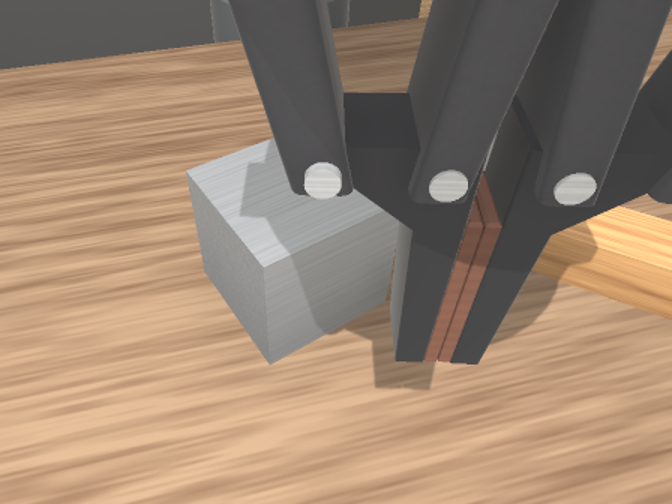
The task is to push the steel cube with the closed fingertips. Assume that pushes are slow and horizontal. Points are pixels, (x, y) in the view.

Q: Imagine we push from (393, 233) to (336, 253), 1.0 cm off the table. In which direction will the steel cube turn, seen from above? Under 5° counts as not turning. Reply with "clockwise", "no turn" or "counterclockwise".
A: no turn
